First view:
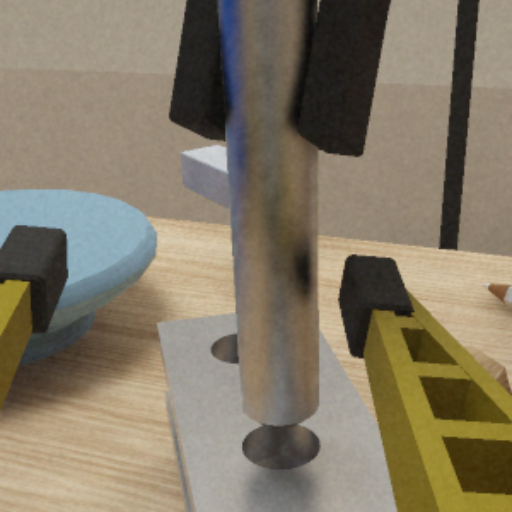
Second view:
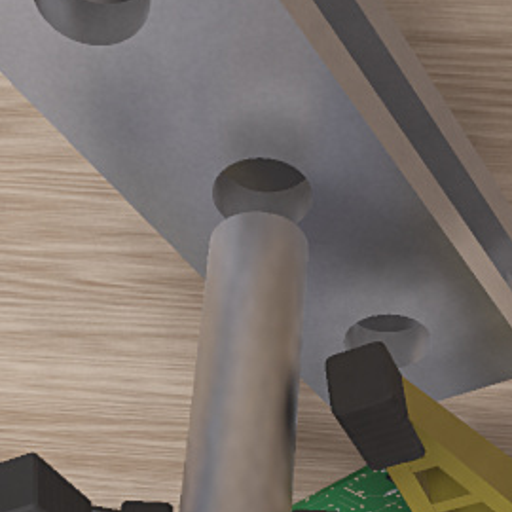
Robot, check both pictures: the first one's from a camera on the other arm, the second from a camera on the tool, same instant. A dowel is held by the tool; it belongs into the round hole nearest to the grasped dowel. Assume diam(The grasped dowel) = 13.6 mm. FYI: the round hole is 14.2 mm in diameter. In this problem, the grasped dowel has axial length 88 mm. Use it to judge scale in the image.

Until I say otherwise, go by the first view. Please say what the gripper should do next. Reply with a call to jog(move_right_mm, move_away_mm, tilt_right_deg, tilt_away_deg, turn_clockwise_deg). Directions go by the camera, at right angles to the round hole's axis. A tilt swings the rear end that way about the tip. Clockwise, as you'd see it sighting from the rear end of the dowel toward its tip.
jog(-0.1, 0.3, 0, 0, 0)
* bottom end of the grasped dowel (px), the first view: (280, 412)
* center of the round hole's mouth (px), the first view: (281, 445)
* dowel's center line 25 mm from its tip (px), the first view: (276, 283)
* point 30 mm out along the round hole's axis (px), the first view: (276, 294)
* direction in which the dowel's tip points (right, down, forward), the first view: [0.03, 0.88, 0.47]
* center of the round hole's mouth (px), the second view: (262, 196)
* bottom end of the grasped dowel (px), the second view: (260, 236)
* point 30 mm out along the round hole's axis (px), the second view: (246, 368)
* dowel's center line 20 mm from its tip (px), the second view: (249, 352)
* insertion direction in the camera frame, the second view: [0.08, -0.88, 0.47]
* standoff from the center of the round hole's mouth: 7.2 mm
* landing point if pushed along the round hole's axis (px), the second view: (263, 197)
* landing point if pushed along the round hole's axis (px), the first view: (281, 446)
